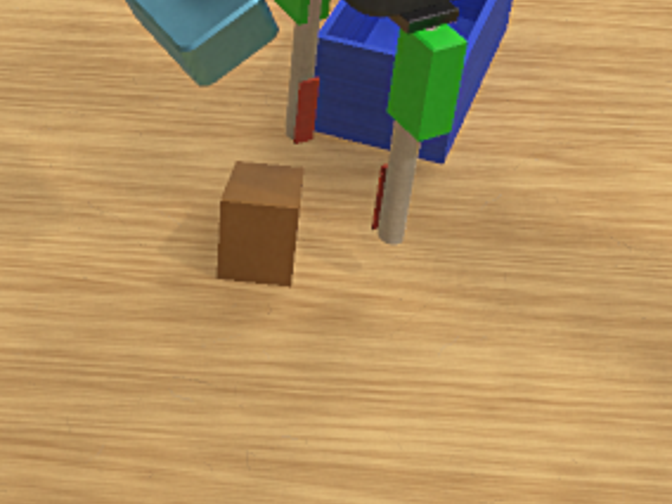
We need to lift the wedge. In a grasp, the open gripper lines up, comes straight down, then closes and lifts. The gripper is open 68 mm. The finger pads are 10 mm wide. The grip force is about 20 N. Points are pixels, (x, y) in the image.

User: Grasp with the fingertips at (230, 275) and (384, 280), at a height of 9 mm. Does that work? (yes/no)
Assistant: no
